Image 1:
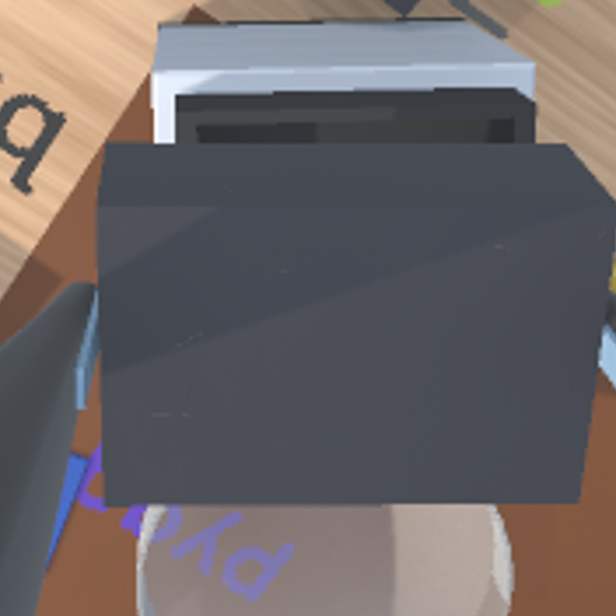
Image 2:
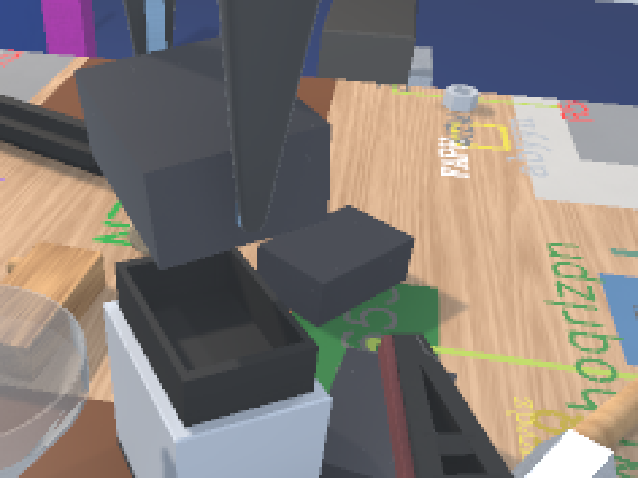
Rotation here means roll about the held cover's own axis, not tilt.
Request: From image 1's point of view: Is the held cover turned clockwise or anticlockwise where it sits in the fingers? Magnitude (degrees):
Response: 0 degrees
